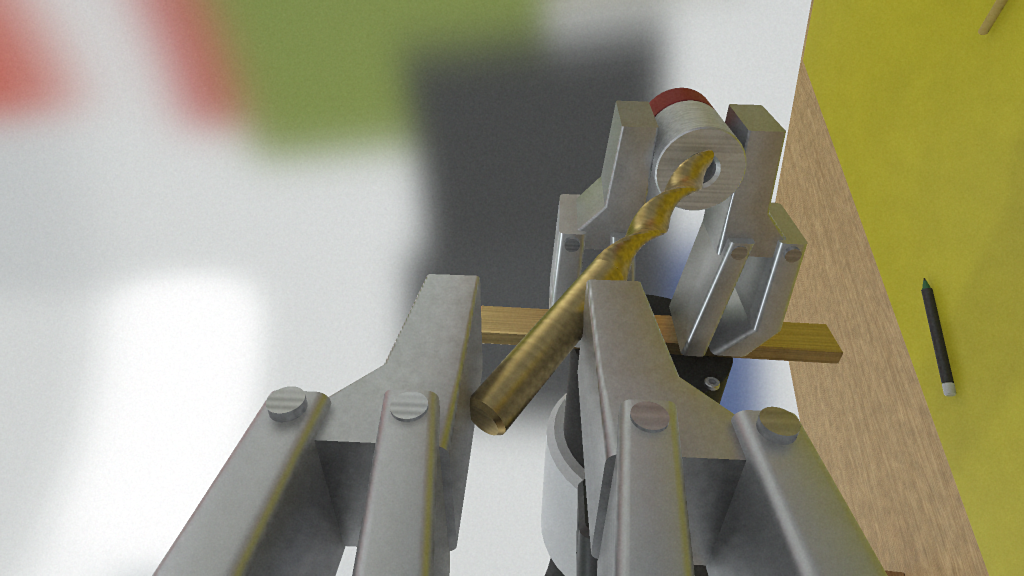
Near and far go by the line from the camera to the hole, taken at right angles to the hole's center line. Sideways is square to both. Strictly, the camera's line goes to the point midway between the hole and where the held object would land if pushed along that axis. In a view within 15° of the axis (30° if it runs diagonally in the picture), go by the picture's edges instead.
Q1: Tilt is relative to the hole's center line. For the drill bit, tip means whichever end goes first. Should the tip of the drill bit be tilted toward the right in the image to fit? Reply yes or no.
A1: no

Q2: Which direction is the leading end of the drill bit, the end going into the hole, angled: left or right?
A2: right

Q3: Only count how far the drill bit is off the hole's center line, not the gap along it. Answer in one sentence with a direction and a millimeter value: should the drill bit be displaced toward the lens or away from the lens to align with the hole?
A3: It should be displaced 2.7 mm away from the lens.

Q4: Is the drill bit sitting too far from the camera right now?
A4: No

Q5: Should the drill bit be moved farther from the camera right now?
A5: Yes

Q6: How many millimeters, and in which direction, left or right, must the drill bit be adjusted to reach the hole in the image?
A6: 1.7 mm, left
